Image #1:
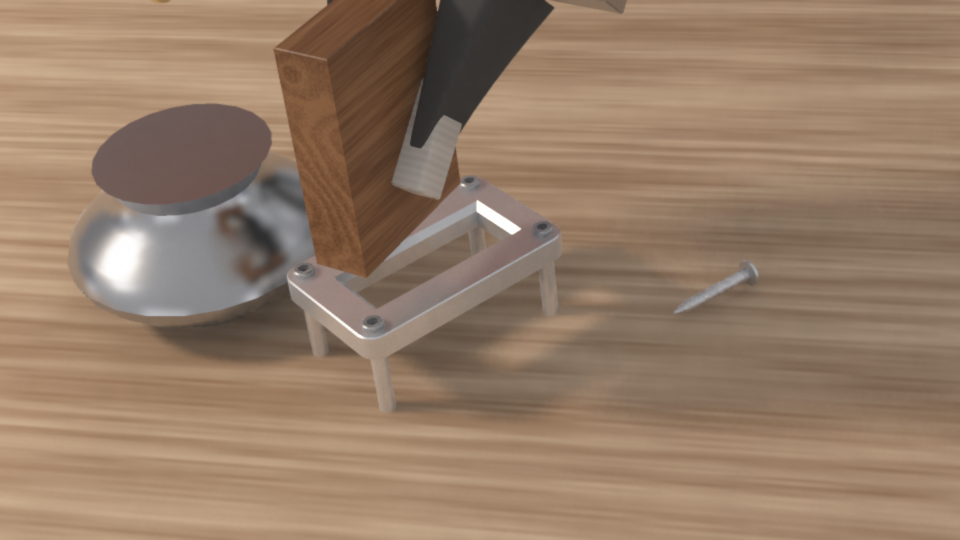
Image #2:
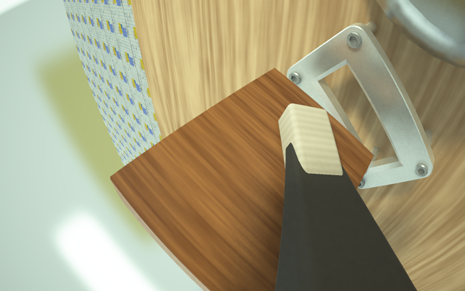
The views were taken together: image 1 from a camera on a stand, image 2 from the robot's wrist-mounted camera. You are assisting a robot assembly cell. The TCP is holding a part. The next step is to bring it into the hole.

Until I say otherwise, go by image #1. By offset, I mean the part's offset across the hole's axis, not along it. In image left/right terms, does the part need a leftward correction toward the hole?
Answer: No
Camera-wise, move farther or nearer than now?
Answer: Farther
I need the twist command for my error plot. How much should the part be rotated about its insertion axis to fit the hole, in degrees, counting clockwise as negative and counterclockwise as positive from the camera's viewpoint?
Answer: -21°
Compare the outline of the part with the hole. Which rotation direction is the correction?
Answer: Clockwise
